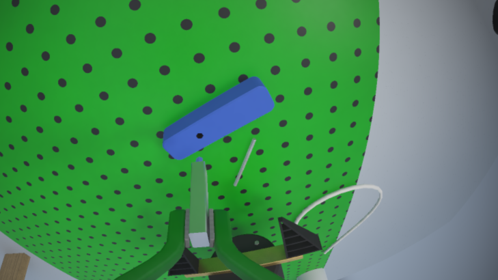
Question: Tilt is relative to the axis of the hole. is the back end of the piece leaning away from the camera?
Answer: no
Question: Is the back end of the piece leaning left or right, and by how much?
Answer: Left, 3°
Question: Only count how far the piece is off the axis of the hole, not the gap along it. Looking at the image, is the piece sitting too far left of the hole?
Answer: Yes
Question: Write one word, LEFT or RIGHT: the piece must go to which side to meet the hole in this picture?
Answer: RIGHT
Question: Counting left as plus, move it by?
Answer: -2 mm
